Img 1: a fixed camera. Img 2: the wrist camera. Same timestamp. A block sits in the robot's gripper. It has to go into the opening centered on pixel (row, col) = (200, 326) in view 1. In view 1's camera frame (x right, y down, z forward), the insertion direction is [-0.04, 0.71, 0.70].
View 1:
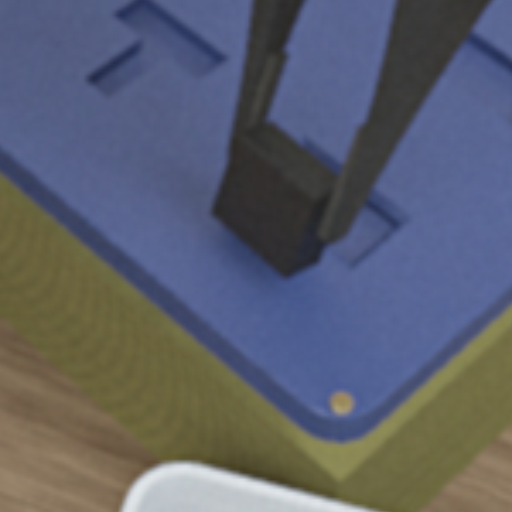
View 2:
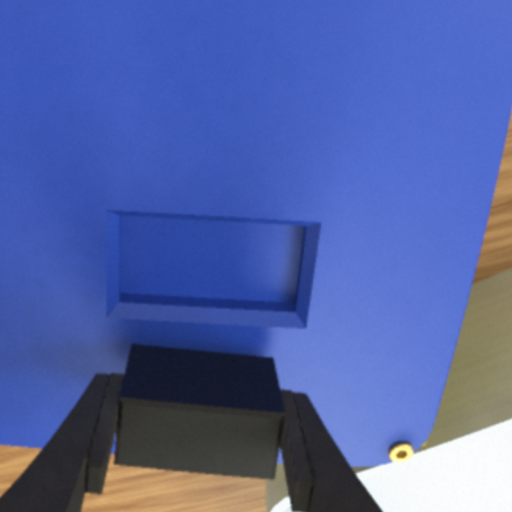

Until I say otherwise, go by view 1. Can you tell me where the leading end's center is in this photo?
[263, 240]

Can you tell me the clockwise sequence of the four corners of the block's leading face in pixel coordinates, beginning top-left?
[213, 216], [243, 203], [314, 264], [284, 279]

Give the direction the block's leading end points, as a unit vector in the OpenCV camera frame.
[-0.25, 0.82, 0.51]

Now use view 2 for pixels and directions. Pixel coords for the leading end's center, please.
[199, 379]

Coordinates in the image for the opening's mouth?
[210, 271]

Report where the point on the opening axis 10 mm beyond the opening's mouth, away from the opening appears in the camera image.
[208, 306]

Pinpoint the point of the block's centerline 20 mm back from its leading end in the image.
[198, 427]

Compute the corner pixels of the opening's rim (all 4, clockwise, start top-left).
[117, 221], [307, 232], [296, 319], [117, 308]

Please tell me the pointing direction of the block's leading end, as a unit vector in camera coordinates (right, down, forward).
[0.04, -0.24, 0.97]

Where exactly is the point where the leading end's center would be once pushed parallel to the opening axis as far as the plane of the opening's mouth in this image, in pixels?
[199, 369]

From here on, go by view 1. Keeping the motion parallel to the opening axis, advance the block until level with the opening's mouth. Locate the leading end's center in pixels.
[262, 248]

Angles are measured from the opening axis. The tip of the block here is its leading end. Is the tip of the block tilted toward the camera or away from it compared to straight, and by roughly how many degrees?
Toward the camera, 13.7°

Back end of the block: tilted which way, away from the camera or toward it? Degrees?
Away from the camera, 13.7°

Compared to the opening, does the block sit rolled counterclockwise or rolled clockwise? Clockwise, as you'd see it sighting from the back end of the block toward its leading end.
clockwise

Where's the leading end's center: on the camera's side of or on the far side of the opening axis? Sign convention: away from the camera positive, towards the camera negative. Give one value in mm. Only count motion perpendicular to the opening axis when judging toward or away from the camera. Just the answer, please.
-16.2

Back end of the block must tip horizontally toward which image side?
Left

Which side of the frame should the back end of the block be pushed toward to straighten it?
Left
